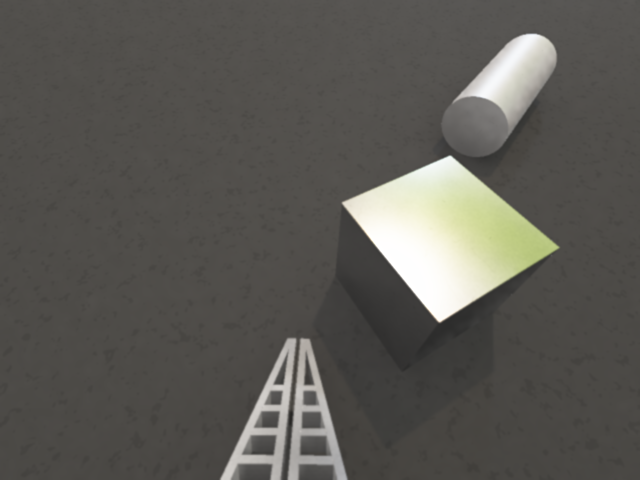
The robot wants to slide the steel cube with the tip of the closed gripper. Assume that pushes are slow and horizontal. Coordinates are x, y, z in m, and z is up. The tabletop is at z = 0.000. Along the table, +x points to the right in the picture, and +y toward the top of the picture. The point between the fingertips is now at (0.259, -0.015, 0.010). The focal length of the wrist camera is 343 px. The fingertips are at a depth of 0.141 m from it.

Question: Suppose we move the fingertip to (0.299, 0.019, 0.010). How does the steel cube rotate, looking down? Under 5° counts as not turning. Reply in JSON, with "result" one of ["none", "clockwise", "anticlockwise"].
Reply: {"result": "clockwise"}

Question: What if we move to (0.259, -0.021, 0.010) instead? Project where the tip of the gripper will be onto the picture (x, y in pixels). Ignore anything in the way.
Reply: (298, 358)
